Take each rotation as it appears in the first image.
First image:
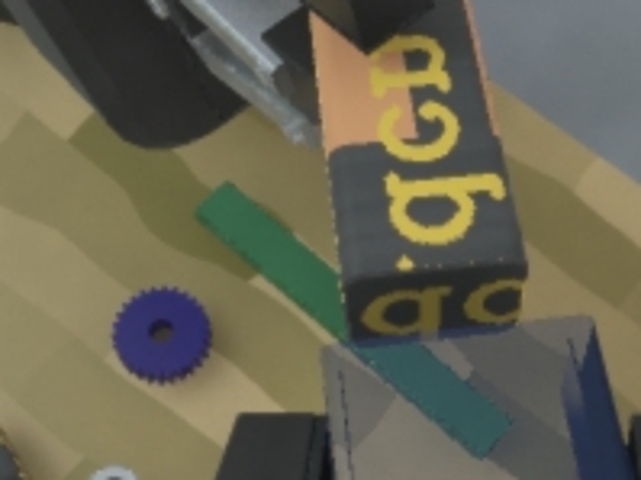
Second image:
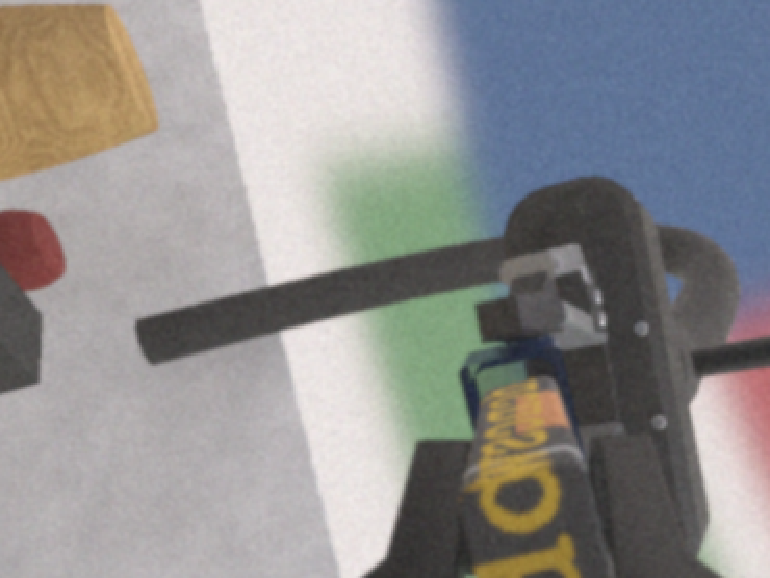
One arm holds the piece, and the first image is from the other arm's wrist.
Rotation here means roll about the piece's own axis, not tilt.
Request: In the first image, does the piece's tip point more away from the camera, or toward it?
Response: toward

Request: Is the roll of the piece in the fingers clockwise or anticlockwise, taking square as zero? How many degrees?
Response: clockwise, 11.9°
